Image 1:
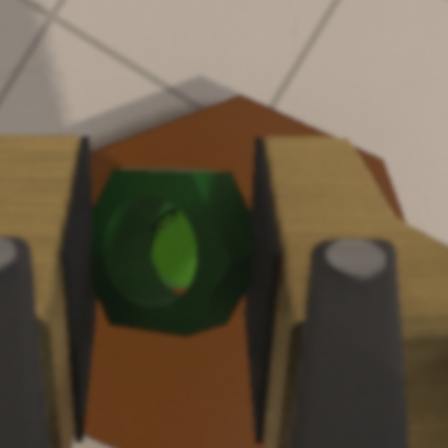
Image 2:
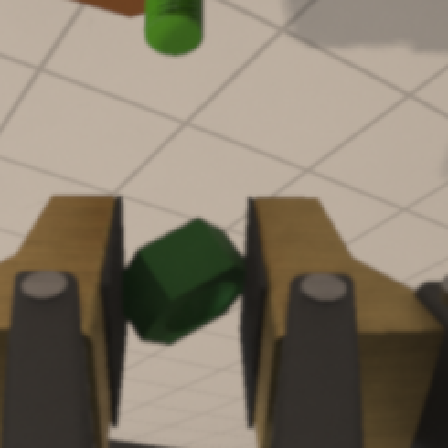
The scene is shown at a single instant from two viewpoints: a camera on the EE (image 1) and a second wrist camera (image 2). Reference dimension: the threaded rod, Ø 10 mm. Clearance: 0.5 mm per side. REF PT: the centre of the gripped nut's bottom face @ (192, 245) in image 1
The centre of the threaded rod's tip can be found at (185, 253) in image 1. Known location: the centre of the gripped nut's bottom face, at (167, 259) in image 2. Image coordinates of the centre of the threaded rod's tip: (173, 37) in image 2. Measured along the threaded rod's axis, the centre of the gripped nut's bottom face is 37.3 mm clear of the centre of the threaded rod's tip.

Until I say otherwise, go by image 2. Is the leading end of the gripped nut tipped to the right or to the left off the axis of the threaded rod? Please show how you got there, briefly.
Leading end at (167, 259)
10 mm back along its center line: (206, 317)
If it were straight, that would be at (166, 327)
The difference has a component of 40.3 px to the right
At about 7.58 px/mm, that's 40.3 / 7.58 = 5.3 mm
Its back end leans asin(5.3 / 10) = 32° that way, so its leading end points to the left
=> Left
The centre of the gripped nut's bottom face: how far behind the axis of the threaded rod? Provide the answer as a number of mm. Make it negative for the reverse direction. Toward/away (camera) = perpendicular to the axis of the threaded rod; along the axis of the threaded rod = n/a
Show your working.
Leading end at (167, 259), threaded rod at (173, 37)
Gap along the axis ≈ 37.3 mm
Pushed straight on, it lands at (172, 57)
Its miss has a component of 20.2 px away from the viewer
Scale that way ≈ 4.17 px/mm
Offset = 20.2 / 4.17 = 4.8 mm
=> 4.8
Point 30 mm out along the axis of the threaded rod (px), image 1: (188, 281)
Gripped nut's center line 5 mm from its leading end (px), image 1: (167, 248)
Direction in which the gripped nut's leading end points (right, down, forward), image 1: [0.53, 0.01, 0.85]
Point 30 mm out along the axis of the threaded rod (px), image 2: (170, 196)
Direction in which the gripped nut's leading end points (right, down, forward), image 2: [-0.52, -0.73, 0.43]
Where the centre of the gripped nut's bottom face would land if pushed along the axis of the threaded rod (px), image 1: (187, 219)
